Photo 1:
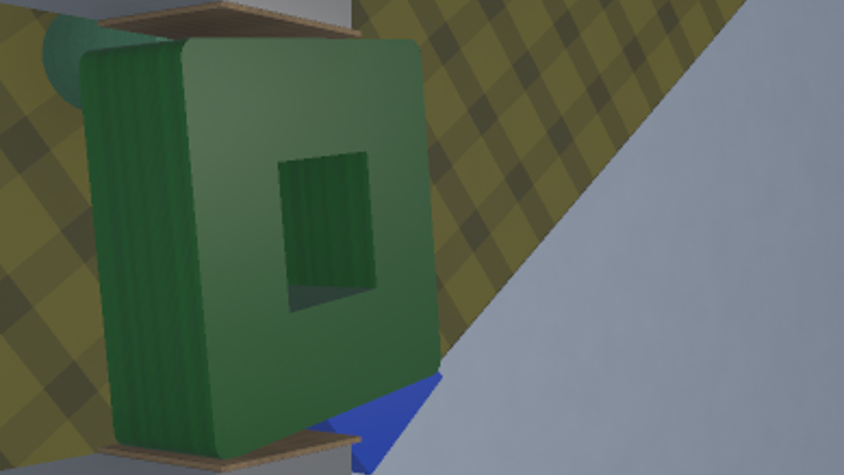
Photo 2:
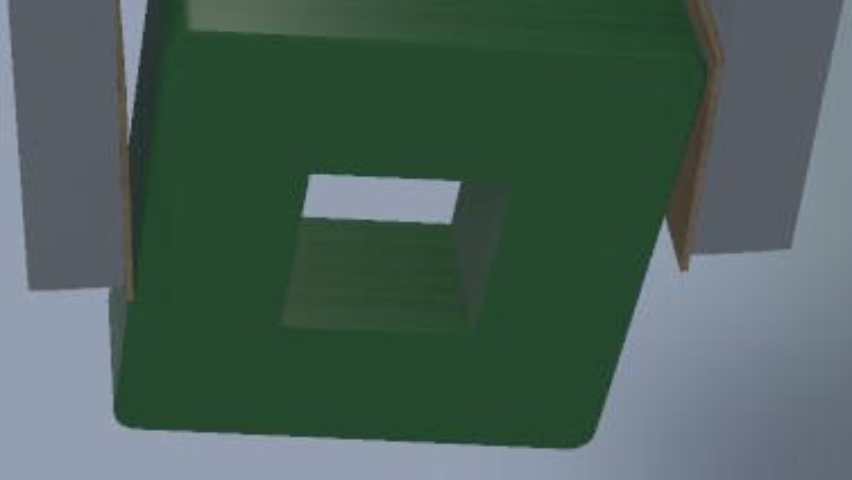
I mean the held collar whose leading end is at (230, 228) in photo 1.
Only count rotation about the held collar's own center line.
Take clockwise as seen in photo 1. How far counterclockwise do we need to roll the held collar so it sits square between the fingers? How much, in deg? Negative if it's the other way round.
-7.5
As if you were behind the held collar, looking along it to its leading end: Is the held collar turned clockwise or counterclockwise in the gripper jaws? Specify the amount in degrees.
7.5° counterclockwise
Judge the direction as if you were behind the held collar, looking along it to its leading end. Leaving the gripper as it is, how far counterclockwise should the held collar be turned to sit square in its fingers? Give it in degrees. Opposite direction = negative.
-7.5
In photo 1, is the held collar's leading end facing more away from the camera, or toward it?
Away
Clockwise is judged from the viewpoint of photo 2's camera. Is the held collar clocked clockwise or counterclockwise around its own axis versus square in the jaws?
Clockwise
